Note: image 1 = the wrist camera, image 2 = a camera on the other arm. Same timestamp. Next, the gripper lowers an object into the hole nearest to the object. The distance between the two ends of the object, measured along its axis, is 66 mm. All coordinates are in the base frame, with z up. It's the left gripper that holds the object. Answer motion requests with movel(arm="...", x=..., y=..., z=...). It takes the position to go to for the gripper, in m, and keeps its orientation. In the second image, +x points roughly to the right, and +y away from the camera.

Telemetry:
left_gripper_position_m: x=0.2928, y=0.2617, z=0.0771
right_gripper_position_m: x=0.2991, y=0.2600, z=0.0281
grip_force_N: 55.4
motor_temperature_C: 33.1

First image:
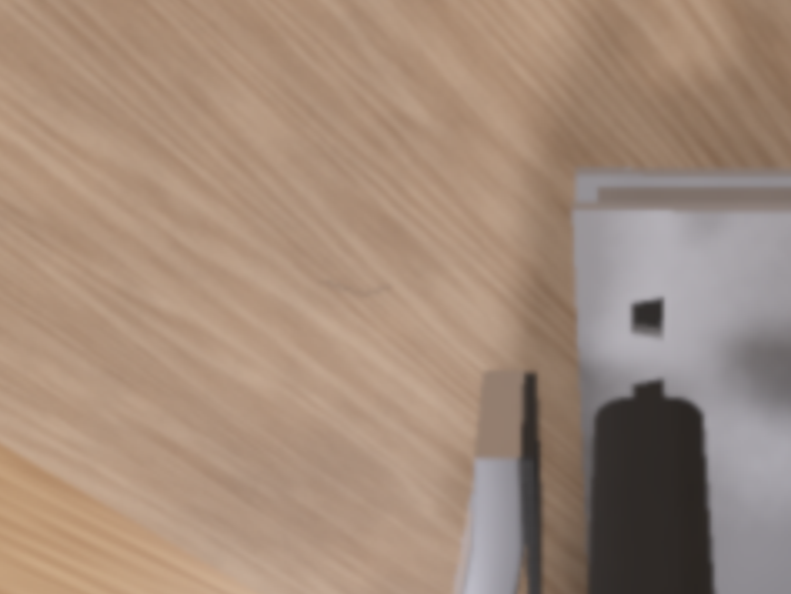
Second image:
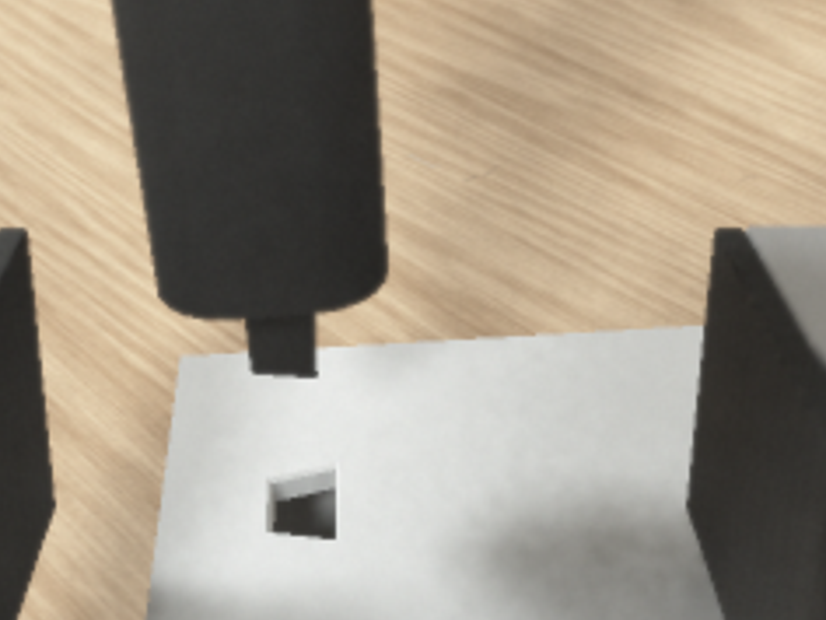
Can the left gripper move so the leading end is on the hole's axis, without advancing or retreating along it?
movel(arm="left", x=0.2928, y=0.2633, z=0.0771)
